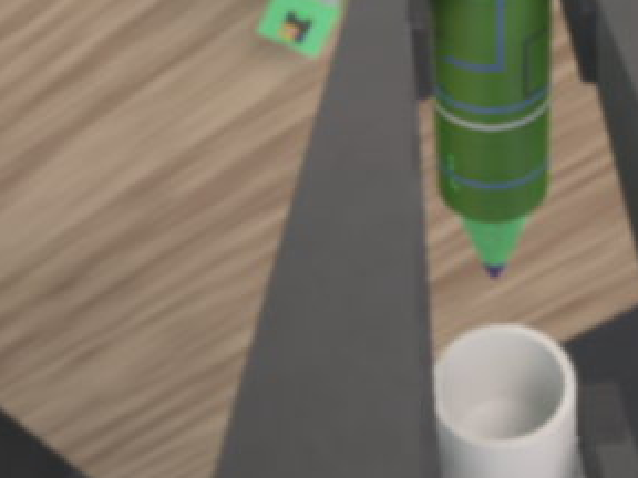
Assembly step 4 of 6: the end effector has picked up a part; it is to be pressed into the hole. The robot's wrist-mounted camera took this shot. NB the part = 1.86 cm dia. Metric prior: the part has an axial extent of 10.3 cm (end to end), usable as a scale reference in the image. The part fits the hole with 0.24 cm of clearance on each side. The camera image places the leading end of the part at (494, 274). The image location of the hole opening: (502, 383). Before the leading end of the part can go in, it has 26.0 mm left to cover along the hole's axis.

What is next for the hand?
Swing the part's rear end 2 degrees left, pivoting on its leading end. Shift the part 2.2 mm toward the camera. Then guide it straight in.
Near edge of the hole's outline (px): (506, 439)
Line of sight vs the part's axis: 41 degrees
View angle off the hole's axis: 38 degrees
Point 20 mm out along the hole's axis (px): (496, 308)
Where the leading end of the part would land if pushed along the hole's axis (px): (501, 373)
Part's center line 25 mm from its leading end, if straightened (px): (486, 167)
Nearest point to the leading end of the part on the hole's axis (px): (495, 284)
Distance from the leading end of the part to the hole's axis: 2.2 mm
